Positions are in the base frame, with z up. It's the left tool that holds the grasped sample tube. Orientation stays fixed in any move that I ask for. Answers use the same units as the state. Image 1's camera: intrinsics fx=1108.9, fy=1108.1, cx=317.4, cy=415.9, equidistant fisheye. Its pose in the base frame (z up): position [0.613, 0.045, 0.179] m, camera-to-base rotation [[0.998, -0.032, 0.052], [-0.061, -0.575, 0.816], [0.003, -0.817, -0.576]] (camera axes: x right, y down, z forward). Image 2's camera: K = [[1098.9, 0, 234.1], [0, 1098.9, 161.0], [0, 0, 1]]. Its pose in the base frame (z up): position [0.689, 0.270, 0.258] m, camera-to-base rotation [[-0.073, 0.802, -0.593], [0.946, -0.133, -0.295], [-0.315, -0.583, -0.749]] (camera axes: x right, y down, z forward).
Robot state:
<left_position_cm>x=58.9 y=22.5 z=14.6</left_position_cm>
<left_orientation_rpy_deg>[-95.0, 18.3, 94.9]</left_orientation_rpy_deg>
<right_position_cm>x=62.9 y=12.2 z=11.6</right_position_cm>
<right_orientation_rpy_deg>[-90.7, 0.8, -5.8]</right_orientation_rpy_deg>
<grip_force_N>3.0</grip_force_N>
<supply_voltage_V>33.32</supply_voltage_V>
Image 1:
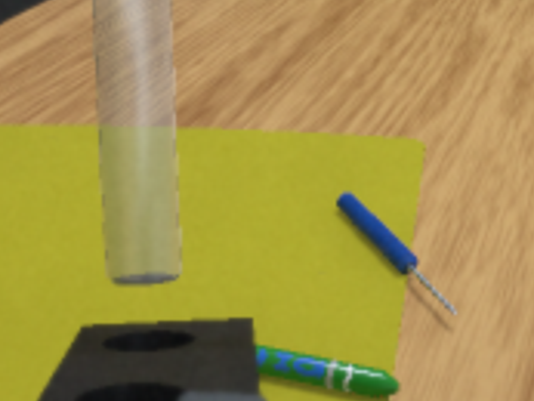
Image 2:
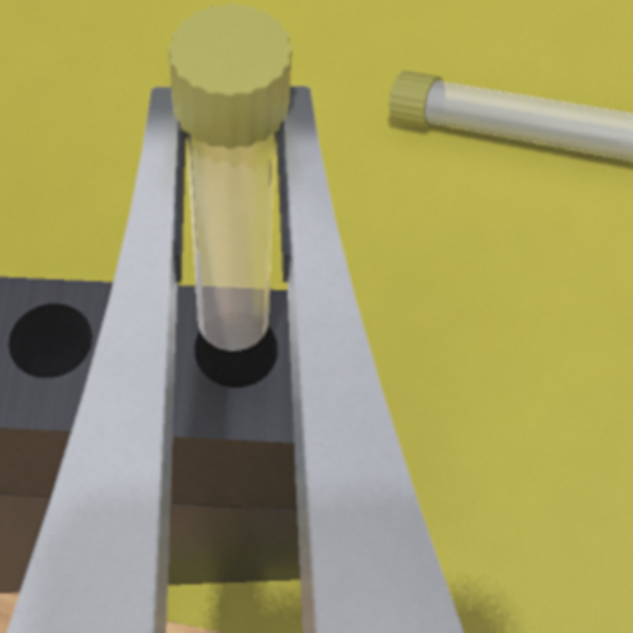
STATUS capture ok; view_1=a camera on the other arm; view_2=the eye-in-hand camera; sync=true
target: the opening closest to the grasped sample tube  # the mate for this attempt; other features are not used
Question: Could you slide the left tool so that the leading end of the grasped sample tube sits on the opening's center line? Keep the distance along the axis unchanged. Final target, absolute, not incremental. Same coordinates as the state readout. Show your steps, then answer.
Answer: Now at x=58.9 y=22.5 z=14.6
Move by x=0.0 y=0.1 z=0.0
x: 58.9 + 0.0 = 58.9
y: 22.5 + 0.1 = 22.6
z: 14.6 + 0.0 = 14.6
=> x=58.9 y=22.6 z=14.6

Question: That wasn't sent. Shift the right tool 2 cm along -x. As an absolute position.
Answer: x=60.9 y=12.2 z=11.6
